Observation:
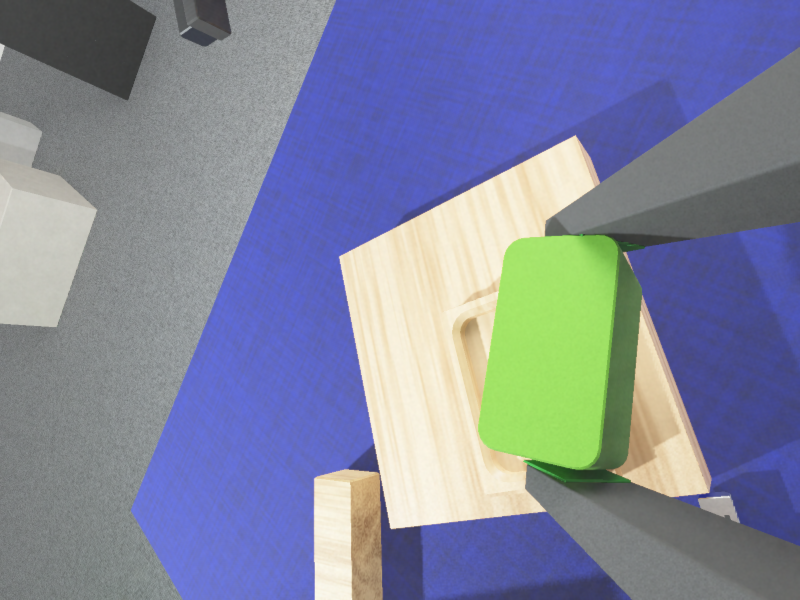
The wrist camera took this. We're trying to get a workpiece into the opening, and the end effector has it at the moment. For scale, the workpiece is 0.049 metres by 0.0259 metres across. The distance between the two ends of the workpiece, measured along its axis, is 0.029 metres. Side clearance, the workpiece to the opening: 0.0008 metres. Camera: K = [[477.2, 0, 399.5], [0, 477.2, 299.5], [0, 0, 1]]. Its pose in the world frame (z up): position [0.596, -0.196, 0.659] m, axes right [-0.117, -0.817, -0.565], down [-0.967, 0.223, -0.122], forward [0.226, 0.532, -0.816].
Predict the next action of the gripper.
Tilt the workpiece's tail end 9° down in the image, pivoting on its leading end. Turn it 22° counterclockwise, as seen from its tail end. Shift the workpiece 5.2 mm down in the image and 23.8 mm away from the camera. Then push it straight in.
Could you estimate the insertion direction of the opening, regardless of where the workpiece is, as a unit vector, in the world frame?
[0.00, 0.00, -1.00]
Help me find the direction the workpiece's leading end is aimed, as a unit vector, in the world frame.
[-0.16, 0.02, -0.99]
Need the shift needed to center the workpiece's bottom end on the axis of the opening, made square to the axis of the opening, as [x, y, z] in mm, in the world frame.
[-2.6, 24.2, 0.0]
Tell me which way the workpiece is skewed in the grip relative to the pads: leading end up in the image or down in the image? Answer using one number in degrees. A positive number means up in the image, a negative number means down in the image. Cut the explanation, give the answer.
-9
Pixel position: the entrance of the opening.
(511, 385)
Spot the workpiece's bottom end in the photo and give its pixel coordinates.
(581, 365)
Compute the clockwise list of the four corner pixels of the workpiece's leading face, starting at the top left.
(546, 277), (642, 278), (625, 471), (523, 448)
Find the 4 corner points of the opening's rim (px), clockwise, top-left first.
(453, 321), (530, 293), (582, 463), (493, 477)
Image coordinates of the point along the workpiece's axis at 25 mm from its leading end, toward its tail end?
(552, 345)
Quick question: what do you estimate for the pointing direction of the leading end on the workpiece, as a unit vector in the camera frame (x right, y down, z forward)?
[0.56, 0.28, 0.78]
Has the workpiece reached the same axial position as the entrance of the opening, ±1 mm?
No
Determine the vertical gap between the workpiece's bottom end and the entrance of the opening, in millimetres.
10.8 mm
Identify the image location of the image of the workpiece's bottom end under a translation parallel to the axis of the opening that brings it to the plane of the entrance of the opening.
(591, 365)
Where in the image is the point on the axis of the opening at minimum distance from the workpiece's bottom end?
(497, 386)
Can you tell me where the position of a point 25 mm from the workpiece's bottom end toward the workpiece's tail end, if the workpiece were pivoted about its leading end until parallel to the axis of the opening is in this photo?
(552, 363)
